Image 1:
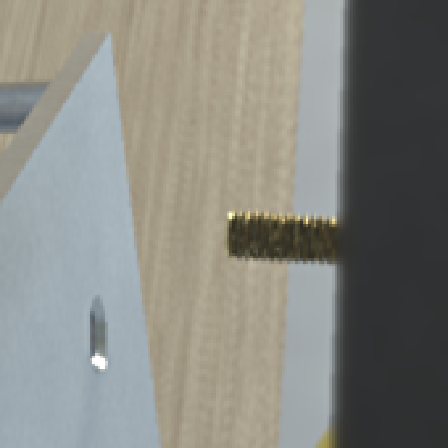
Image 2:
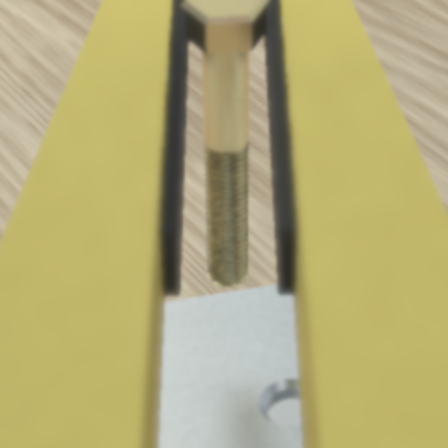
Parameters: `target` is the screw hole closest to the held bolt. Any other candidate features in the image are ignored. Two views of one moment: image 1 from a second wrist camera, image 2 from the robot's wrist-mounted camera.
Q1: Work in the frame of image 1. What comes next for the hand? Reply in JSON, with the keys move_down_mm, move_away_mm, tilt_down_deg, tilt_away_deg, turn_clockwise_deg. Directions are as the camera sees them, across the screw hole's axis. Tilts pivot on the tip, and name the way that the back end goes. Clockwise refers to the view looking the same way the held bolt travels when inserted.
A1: {"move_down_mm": 8.9, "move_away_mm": -8.1, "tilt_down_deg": -6, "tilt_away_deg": 2, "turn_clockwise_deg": 0}
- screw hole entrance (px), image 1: (98, 335)
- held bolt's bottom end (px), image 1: (229, 234)
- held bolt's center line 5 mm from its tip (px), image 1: (281, 237)
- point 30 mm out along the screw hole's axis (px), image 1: (427, 320)
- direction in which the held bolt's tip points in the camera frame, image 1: [-1.00, -0.06, -0.02]
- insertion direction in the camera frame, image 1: [-1.00, 0.04, -0.06]
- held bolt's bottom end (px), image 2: (227, 273)
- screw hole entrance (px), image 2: (290, 402)
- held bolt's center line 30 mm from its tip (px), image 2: (225, 64)
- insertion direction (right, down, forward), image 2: [0.10, 0.85, 0.52]
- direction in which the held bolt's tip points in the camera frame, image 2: [0.01, 0.81, 0.58]
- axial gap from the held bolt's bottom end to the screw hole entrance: 11.0 mm
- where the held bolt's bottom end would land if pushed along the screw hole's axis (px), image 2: (236, 341)
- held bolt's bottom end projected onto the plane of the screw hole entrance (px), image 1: (114, 239)
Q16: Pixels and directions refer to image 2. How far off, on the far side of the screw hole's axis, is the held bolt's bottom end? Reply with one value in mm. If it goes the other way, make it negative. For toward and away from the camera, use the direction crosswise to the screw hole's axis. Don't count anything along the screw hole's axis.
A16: 10.7
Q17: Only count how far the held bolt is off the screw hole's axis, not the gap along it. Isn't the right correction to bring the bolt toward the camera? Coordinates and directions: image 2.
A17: Yes
